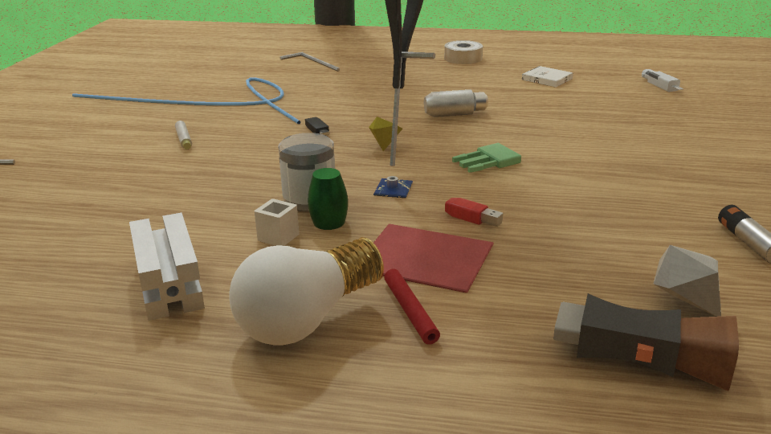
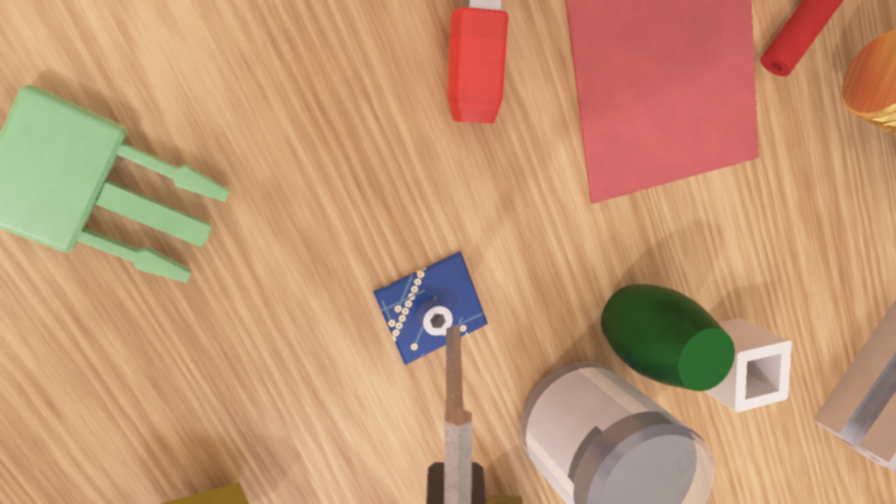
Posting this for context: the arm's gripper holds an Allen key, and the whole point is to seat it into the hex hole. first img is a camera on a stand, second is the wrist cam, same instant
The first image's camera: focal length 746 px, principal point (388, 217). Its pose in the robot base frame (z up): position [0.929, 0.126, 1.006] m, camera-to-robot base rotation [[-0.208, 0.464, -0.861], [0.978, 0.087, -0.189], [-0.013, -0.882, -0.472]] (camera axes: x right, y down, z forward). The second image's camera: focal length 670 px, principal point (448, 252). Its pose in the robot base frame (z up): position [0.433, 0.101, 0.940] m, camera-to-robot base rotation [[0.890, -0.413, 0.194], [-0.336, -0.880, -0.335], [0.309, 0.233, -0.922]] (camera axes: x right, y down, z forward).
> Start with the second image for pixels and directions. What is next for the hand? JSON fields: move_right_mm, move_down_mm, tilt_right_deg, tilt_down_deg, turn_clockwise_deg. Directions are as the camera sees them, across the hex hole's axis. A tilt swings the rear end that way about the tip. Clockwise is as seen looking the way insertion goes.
{"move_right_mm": -0.8, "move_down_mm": 0.7, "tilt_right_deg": 18, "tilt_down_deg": -6, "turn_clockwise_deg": -20}
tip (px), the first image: (392, 165)
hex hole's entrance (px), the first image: (392, 178)
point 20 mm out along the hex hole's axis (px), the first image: (392, 152)
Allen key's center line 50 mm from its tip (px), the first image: (397, 94)
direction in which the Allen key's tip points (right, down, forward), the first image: [-0.06, 0.98, 0.17]
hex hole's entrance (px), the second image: (438, 321)
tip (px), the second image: (453, 331)
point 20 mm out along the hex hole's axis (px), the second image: (462, 348)
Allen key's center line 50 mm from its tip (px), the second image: (455, 458)
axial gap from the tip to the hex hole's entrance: 0.0104 m
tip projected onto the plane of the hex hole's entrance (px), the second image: (440, 318)
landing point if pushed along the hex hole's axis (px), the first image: (392, 179)
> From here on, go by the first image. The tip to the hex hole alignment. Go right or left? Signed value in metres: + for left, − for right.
0.0001
